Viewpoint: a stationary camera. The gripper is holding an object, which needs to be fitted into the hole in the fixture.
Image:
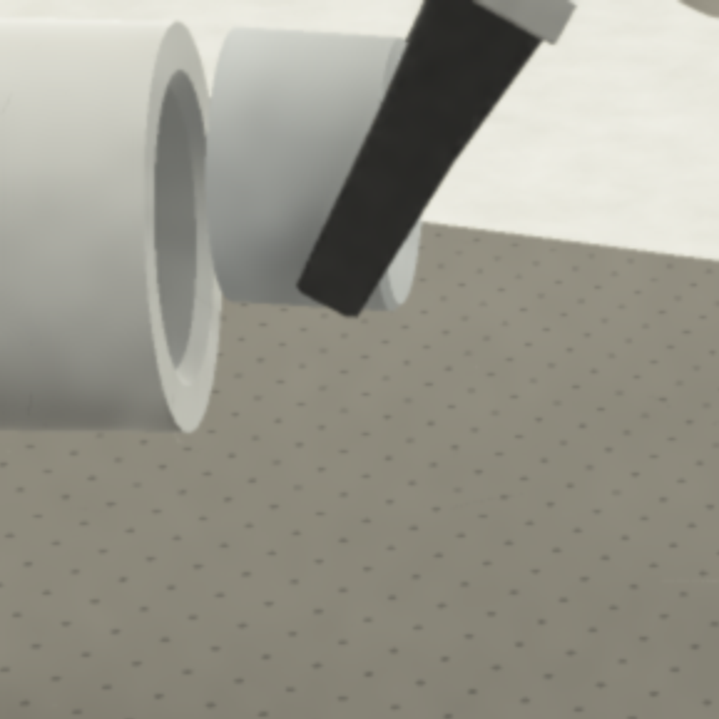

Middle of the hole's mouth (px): (185, 228)
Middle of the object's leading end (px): (235, 164)
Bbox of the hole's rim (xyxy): [157, 86, 211, 370]
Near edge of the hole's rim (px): (157, 229)
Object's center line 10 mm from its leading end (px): (314, 169)
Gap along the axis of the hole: 7.1 mm
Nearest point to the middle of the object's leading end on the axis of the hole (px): (241, 229)
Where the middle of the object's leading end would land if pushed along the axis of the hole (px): (178, 163)
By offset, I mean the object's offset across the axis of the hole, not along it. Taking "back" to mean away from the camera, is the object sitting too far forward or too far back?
too far forward
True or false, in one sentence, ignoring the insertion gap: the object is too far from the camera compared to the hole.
False, it is not too far from the camera.
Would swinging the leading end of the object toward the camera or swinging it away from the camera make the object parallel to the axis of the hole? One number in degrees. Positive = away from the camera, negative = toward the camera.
-1.9
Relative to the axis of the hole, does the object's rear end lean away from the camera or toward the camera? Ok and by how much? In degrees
Toward, 1.9 deg
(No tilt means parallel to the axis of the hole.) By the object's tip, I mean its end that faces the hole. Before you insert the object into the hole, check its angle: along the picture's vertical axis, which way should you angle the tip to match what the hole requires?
Down
